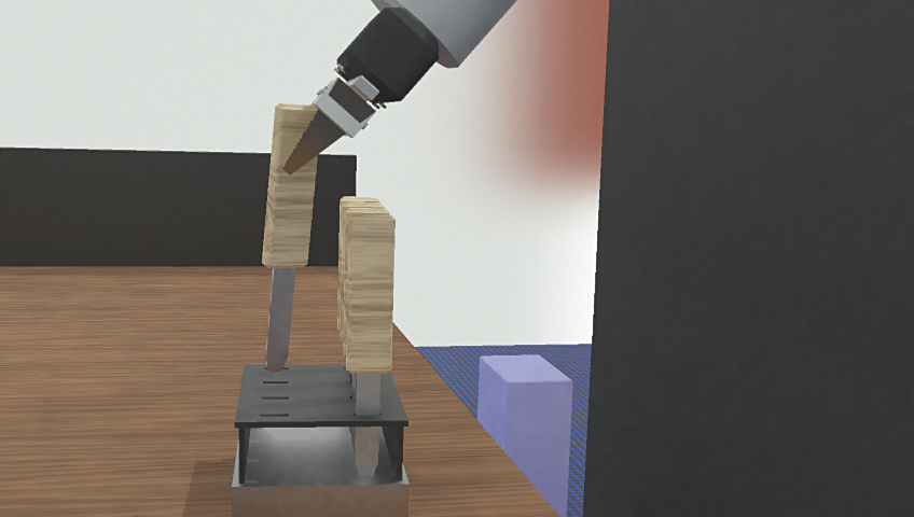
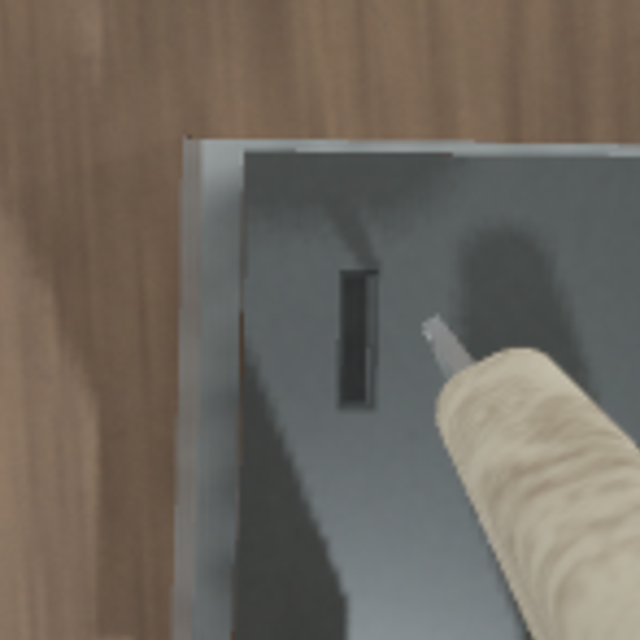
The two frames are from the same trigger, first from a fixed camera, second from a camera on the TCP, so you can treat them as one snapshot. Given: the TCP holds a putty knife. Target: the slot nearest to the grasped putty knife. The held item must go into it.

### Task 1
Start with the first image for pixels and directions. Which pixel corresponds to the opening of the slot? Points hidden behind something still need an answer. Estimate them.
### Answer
(274, 415)

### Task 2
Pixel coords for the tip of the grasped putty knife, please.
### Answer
(275, 371)

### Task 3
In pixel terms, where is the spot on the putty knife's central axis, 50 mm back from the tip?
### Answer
(283, 278)

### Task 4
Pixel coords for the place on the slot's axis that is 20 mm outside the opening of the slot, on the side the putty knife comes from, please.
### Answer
(274, 377)

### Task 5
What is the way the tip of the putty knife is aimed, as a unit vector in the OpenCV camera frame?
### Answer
[-0.12, 0.97, 0.21]

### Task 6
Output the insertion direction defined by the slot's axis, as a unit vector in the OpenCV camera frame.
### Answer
[-0.03, 0.99, 0.14]

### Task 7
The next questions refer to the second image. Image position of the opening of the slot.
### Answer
(358, 341)

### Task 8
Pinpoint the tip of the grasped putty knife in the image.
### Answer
(445, 363)

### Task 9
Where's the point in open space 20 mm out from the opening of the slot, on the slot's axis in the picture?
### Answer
(394, 361)

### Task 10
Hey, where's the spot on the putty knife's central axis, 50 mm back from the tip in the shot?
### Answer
(531, 485)

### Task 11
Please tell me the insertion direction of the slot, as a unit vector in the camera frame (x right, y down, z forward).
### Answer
[0.02, -0.02, 1.00]

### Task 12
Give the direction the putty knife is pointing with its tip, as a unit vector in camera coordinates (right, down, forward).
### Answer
[0.10, -0.09, 0.99]

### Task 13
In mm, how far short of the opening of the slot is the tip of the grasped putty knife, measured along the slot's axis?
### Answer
21.8 mm

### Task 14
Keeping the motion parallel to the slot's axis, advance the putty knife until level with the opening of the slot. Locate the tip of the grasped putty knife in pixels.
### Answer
(401, 342)

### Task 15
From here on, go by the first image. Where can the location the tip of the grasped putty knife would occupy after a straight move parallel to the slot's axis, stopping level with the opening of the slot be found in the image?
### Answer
(274, 412)

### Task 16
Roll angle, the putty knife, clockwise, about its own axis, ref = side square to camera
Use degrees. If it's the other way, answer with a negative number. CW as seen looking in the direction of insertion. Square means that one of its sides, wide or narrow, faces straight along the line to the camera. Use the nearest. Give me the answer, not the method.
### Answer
-28

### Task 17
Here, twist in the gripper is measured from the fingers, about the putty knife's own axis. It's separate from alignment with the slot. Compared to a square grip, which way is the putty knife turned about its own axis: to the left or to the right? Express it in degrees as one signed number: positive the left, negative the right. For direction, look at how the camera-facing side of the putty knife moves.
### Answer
-26

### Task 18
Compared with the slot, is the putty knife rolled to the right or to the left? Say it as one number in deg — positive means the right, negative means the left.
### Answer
27

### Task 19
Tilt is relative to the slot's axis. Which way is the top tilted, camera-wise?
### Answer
Toward the camera.

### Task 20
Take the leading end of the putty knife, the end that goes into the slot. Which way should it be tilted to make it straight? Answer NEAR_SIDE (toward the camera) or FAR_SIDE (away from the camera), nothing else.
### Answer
NEAR_SIDE

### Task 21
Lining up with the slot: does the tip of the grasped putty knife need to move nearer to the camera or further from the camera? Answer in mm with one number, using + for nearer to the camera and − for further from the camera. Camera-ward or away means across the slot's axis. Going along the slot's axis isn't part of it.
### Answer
4.6

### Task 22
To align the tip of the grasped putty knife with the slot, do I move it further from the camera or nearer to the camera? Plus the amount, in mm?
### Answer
Nearer, 4.6 mm

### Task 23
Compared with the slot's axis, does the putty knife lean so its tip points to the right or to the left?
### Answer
Left

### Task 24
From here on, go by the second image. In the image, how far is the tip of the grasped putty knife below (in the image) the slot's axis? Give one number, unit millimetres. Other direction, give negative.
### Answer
0.1
